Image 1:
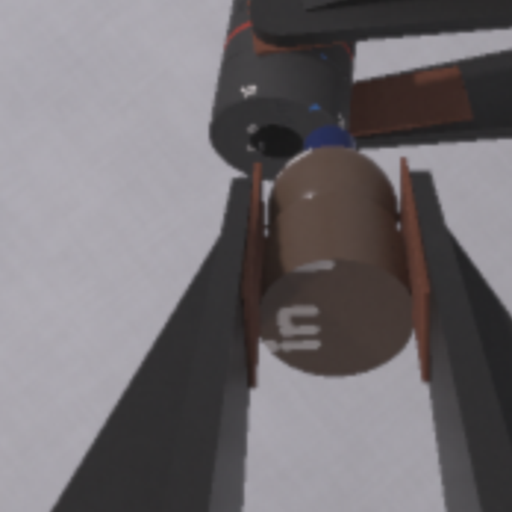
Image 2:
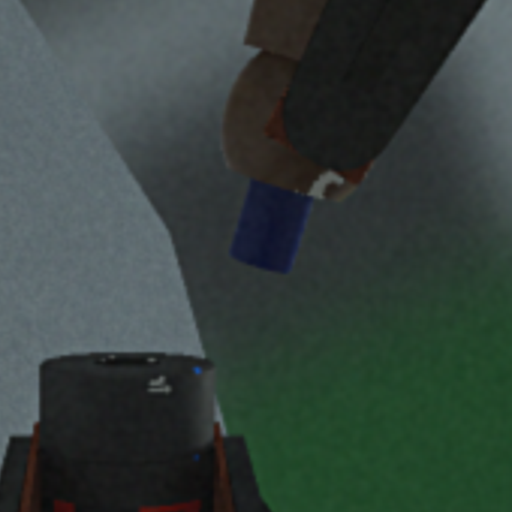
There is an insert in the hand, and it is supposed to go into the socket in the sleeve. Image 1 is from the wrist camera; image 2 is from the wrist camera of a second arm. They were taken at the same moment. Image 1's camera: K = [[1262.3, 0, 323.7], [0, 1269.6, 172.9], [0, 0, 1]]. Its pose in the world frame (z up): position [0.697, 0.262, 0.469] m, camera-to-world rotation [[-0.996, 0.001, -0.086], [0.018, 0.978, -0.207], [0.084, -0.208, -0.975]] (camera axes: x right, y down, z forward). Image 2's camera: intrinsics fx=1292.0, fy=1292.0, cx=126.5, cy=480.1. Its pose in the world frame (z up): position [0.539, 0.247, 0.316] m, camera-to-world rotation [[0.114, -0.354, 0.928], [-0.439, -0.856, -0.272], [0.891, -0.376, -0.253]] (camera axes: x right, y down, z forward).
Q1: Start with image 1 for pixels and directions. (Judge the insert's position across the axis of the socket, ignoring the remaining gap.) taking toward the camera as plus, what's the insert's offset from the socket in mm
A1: +16 mm
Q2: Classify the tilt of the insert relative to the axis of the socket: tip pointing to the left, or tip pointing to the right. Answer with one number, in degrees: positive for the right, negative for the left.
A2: -5
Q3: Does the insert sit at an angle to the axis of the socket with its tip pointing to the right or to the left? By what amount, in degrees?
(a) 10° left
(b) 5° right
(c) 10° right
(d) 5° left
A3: d
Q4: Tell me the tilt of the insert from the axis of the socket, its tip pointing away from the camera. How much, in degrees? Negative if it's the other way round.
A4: 16
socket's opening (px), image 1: (276, 142)
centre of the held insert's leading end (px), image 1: (330, 146)
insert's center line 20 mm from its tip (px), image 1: (333, 240)
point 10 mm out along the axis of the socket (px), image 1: (269, 194)
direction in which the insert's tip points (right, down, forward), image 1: [-0.02, -0.60, 0.80]
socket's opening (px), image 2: (127, 362)
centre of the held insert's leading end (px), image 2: (259, 263)
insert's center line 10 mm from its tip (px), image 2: (286, 174)
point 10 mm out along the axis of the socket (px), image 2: (127, 277)
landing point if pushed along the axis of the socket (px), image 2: (256, 373)
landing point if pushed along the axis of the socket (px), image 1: (337, 79)
